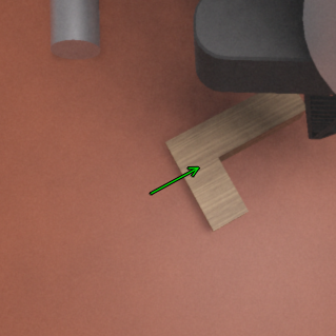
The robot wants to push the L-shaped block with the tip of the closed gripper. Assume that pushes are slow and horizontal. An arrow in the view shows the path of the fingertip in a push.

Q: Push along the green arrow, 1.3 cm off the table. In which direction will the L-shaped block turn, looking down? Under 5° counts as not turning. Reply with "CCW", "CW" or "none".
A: none
